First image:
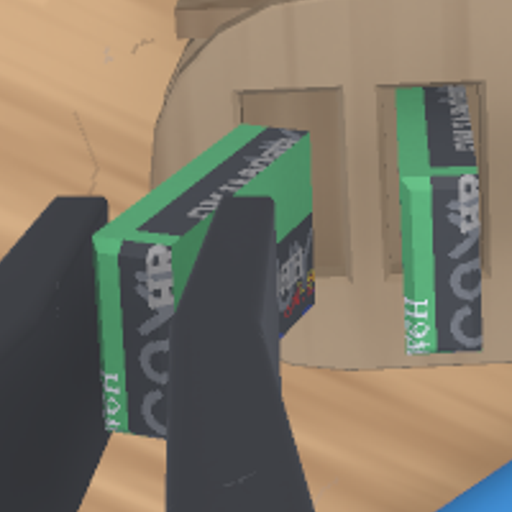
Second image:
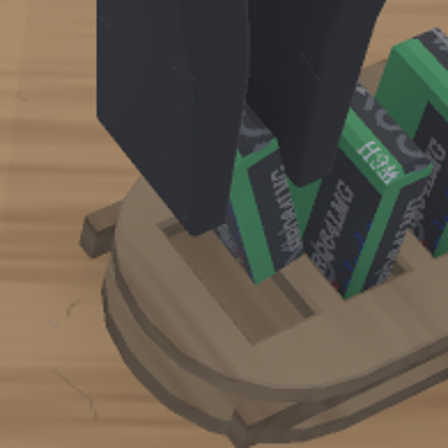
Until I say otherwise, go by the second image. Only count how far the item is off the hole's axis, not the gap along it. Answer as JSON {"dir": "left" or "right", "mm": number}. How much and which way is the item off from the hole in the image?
{"dir": "left", "mm": 1.4}
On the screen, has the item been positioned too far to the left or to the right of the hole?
It has been positioned too far to the left.
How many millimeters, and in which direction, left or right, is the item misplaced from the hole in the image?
1.4 mm, left
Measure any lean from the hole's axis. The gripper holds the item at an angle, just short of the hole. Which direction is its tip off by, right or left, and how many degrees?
Right, 14.6 degrees
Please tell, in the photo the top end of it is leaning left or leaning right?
left
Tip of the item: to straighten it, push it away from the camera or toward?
Toward
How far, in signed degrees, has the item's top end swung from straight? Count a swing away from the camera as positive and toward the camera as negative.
-15.2°
